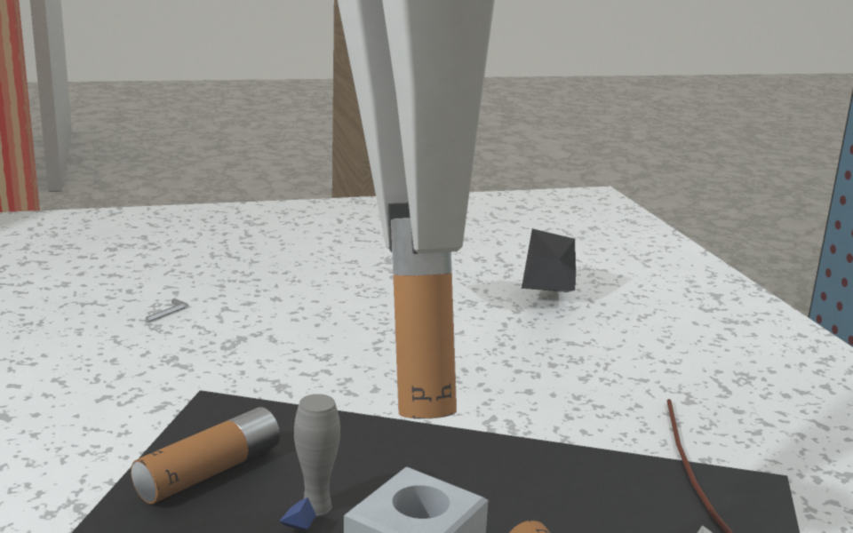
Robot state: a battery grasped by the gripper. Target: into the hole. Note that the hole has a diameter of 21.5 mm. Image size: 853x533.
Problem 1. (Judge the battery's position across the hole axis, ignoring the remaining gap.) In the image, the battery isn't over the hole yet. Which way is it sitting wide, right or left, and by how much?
Right, 1 mm
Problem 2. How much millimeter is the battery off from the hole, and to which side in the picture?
1 mm to the right
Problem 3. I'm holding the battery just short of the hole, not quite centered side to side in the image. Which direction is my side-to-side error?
Rightward.
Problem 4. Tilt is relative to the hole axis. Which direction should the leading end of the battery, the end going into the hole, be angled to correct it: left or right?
left
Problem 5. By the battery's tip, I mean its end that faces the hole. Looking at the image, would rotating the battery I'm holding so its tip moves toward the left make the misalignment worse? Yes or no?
No
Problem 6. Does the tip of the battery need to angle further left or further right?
Further left
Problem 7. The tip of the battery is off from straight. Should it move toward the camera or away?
away
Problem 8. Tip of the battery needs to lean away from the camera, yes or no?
Yes
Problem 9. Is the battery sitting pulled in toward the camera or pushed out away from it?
Pushed out away from the camera, 1 mm.
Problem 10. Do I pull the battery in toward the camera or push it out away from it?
Pull it in toward the camera, 1 mm.
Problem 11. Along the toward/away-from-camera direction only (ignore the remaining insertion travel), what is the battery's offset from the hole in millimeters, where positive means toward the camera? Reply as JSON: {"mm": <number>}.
{"mm": -1}
